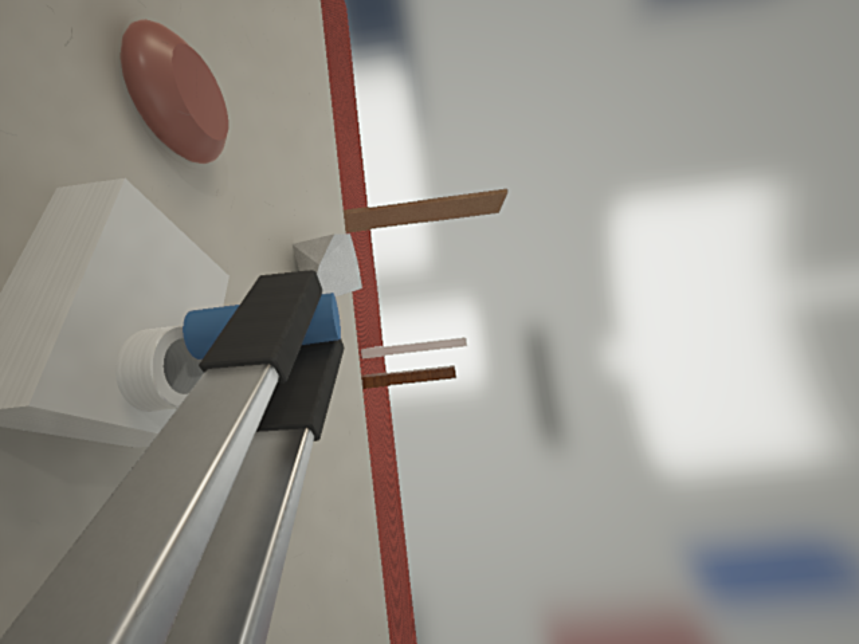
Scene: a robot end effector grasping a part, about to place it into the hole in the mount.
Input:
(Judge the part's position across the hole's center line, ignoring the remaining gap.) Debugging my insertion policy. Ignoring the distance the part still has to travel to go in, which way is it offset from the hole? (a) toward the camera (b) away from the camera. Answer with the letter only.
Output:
b
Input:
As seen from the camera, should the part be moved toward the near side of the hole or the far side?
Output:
near
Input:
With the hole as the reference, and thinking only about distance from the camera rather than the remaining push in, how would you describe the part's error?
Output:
Further from the camera than the target
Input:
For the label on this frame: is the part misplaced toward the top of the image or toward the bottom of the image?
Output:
Top
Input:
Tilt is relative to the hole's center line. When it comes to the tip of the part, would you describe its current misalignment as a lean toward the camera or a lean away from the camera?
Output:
Toward
